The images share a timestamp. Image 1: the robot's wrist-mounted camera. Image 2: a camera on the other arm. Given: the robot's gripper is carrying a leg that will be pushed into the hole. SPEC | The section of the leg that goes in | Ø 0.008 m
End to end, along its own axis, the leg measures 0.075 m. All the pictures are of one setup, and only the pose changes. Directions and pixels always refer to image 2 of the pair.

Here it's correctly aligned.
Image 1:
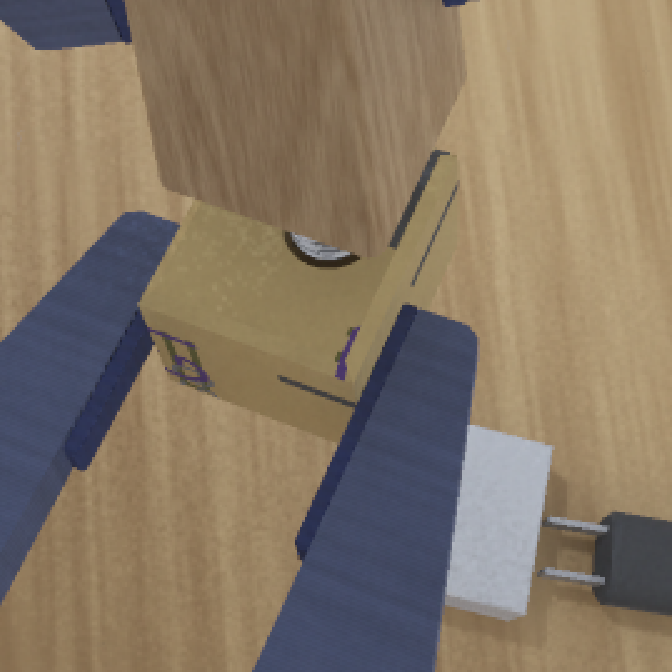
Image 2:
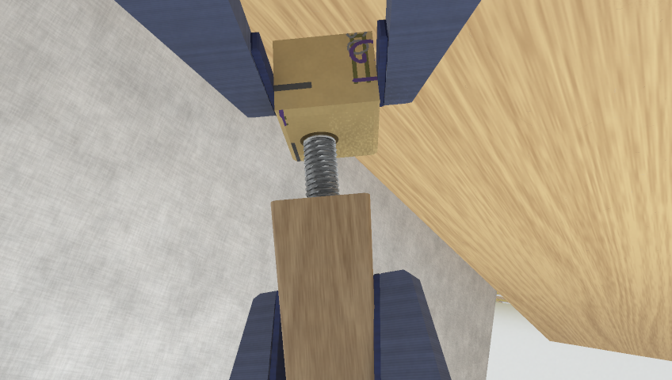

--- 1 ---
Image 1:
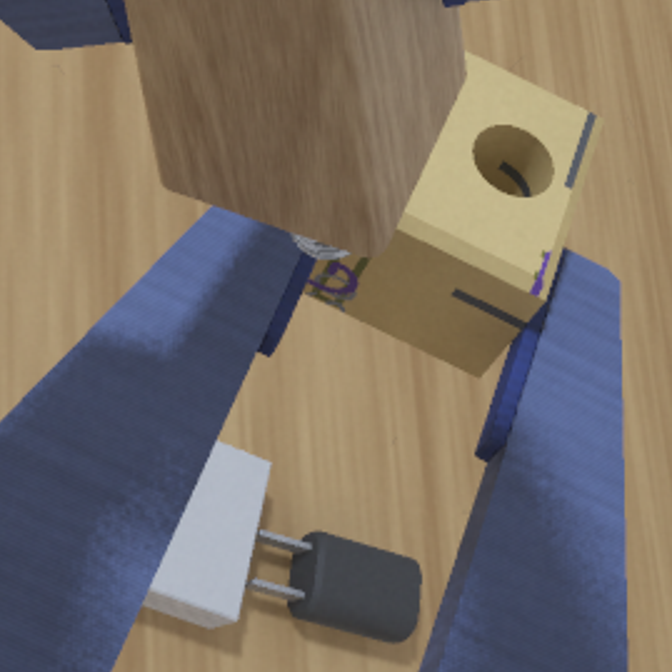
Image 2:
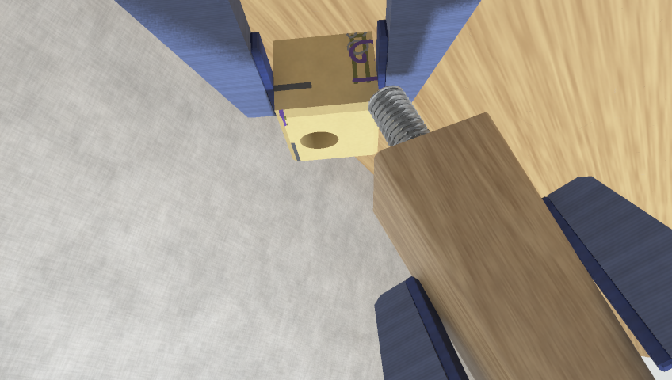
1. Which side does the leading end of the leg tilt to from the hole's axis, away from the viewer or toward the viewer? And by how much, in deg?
Away, 11°

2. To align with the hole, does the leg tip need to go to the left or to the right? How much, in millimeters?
Left, 14.9 mm
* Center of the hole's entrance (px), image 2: (319, 140)
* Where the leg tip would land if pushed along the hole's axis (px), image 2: (384, 91)
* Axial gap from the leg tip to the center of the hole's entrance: 1.7 mm

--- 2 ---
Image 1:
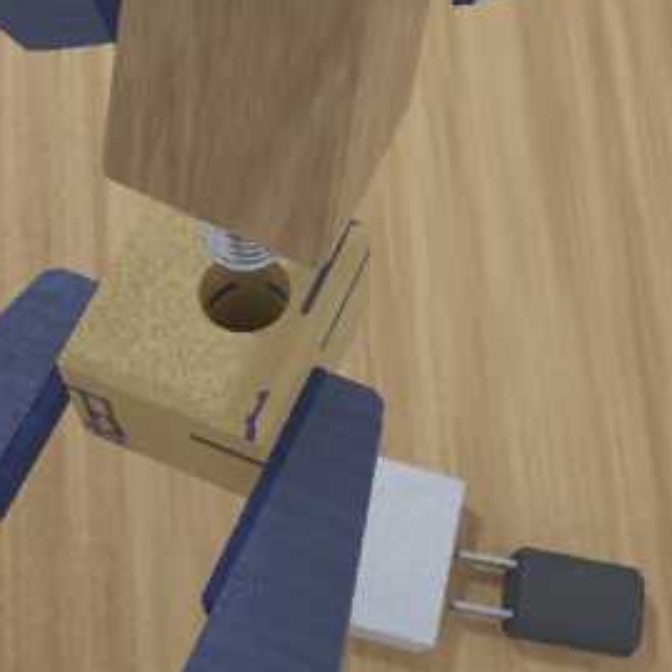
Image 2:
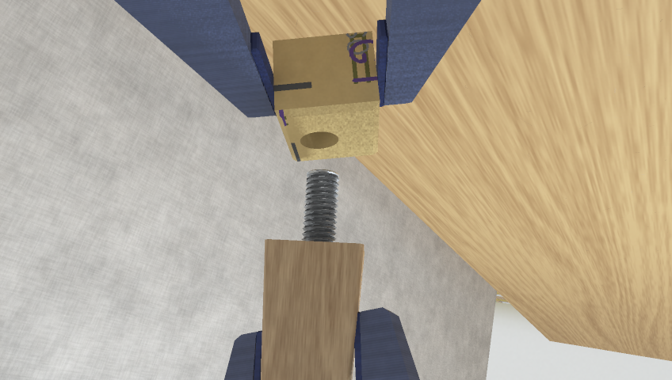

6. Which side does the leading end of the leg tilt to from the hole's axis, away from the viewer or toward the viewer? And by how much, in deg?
Toward, 5°

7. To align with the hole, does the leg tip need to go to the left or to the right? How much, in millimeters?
Left, 0.4 mm
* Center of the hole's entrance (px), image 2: (319, 140)
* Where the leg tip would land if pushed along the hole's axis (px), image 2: (321, 143)
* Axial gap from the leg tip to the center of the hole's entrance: 7.9 mm

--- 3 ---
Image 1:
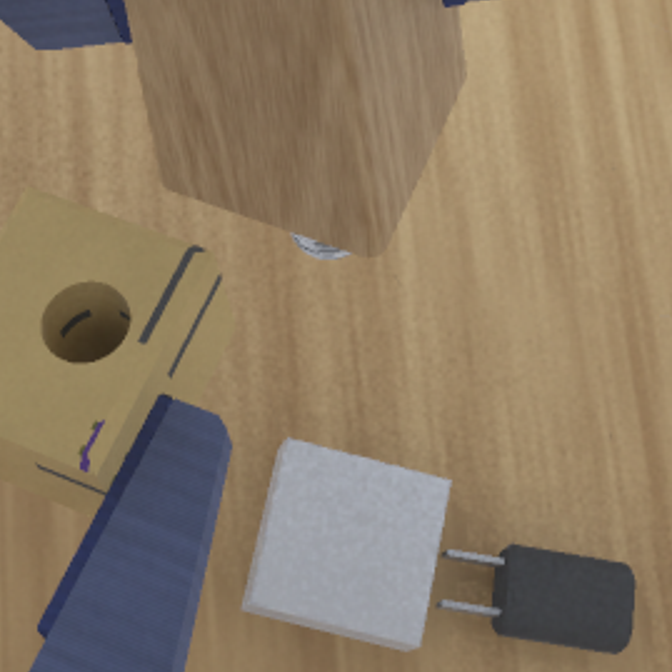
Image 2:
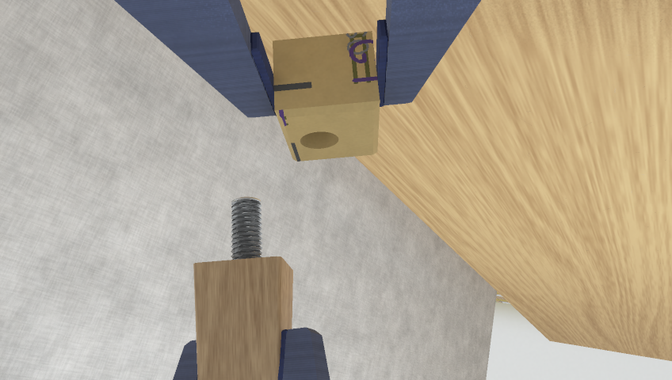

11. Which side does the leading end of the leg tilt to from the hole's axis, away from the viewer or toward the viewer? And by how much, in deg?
0°

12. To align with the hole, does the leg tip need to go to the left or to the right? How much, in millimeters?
Right, 18.6 mm
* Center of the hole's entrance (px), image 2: (319, 140)
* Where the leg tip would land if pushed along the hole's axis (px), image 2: (246, 171)
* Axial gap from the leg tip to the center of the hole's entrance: 8.5 mm

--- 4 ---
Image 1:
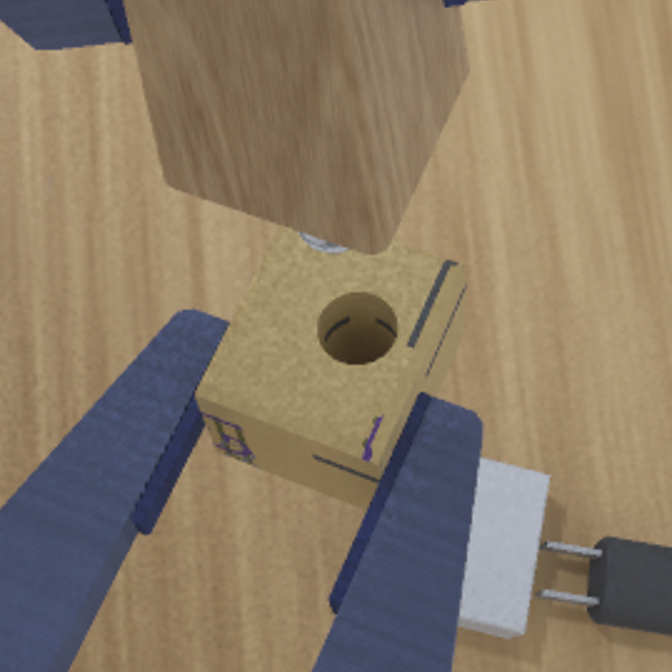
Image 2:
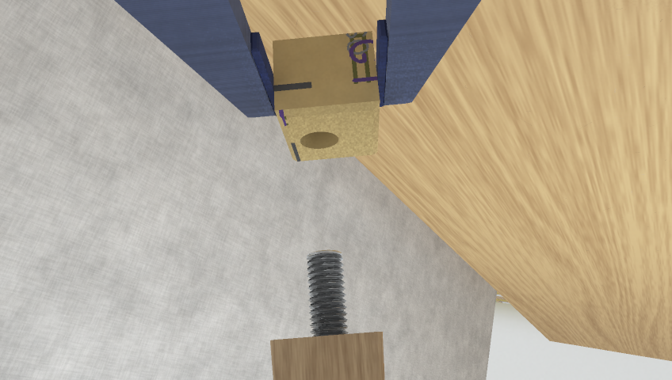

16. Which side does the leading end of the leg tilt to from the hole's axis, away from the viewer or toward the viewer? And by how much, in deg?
Away, 1°

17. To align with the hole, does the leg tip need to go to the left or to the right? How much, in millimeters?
Right, 0.4 mm
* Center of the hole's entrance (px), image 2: (319, 140)
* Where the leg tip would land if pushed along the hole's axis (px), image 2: (317, 137)
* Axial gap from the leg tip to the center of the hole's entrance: 27.9 mm

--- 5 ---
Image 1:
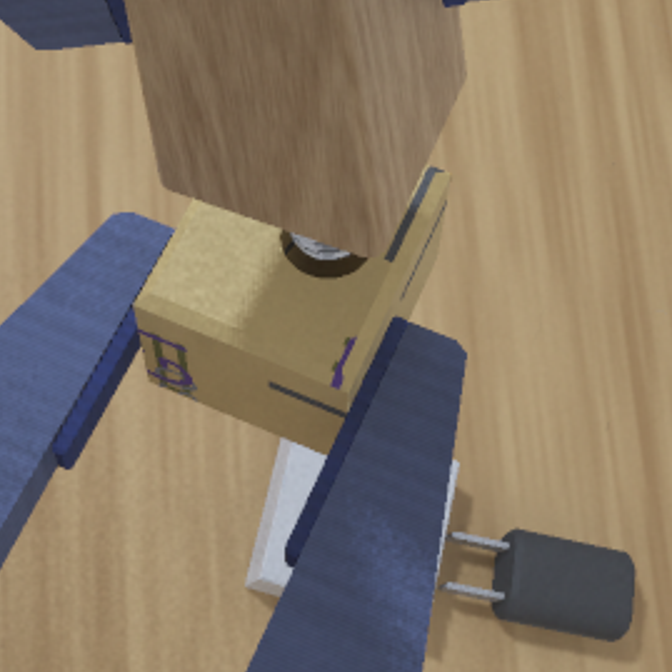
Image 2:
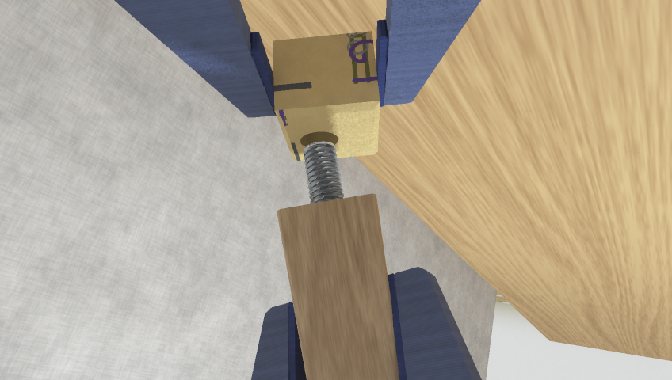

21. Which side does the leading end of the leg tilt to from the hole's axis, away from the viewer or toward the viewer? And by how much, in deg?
Away, 3°

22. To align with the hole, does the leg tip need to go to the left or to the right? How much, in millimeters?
Right, 0.2 mm
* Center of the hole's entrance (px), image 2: (319, 140)
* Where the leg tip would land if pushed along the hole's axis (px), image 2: (318, 140)
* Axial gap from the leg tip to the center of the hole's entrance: 2.0 mm
